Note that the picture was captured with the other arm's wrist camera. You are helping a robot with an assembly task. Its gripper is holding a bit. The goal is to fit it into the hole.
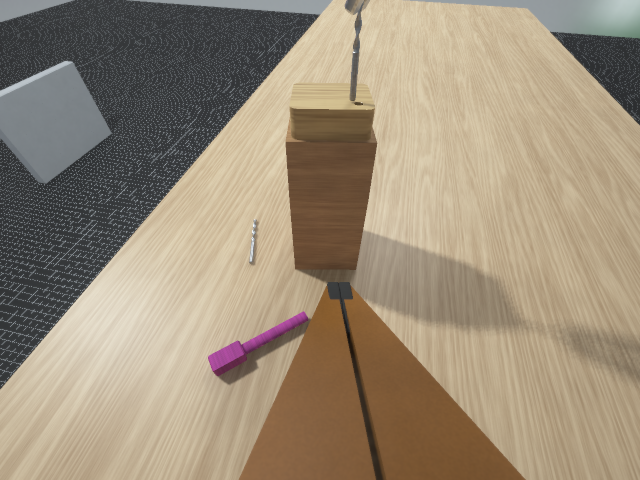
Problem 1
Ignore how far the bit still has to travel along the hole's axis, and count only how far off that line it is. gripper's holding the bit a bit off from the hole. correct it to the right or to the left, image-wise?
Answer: to the right
